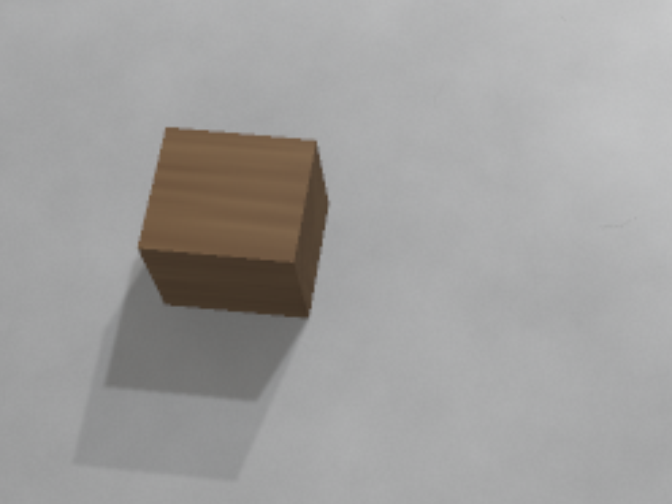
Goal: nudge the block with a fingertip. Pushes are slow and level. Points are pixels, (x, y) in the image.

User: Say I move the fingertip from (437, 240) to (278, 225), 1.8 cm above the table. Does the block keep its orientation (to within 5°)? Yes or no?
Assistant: Yes

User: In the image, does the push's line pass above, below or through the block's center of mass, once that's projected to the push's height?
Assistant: Through it

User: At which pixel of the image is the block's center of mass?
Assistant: (238, 224)
